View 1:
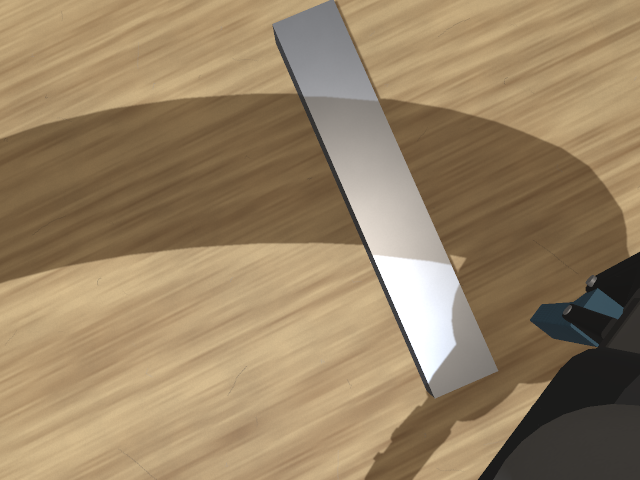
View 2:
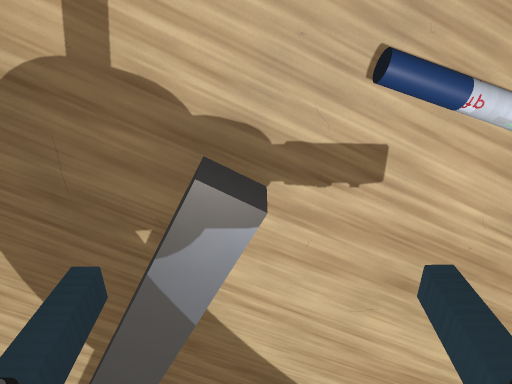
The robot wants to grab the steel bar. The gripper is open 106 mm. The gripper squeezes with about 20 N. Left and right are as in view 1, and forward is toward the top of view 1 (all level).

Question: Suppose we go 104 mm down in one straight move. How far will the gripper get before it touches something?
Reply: About 85 mm
